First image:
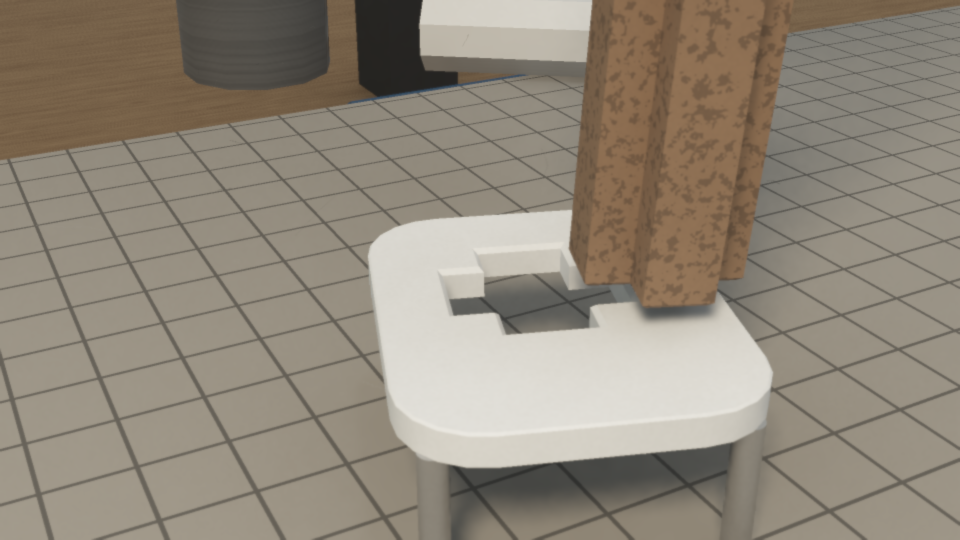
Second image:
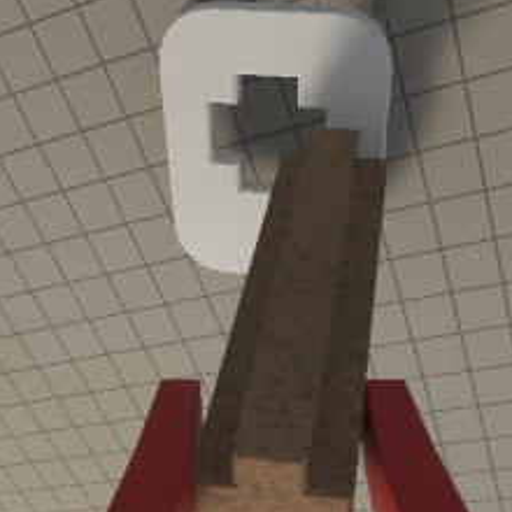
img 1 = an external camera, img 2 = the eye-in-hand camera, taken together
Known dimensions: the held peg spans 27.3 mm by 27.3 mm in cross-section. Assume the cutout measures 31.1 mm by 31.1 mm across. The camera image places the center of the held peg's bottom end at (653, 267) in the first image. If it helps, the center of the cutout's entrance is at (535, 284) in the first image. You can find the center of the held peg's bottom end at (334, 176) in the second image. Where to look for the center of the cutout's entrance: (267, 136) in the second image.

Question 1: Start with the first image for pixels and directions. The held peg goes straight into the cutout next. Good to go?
Not yet. Tilt the held peg's rear end 3.1° left and 2.2° farther from the camera, pivoting on its tip. Shift the held peg 0.0202 m left and 0.0020 m farther from the camera. Then push it straight in.
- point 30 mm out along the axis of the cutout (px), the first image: (539, 122)
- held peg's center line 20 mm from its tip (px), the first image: (668, 160)
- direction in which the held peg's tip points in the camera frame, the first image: [-0.05, 0.87, 0.48]
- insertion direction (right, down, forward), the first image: [0.00, 0.90, 0.44]
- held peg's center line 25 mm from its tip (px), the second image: (324, 227)
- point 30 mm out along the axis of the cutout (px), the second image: (242, 187)
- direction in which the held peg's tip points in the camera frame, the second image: [0.16, -0.70, 0.69]
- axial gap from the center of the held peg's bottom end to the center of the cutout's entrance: 0.0054 m
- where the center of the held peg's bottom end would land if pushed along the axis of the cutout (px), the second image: (336, 167)
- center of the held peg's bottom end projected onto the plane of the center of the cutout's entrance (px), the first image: (651, 295)
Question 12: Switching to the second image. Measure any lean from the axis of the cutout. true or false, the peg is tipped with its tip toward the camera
true
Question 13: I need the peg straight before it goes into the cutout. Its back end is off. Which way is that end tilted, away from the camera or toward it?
Away from the camera.
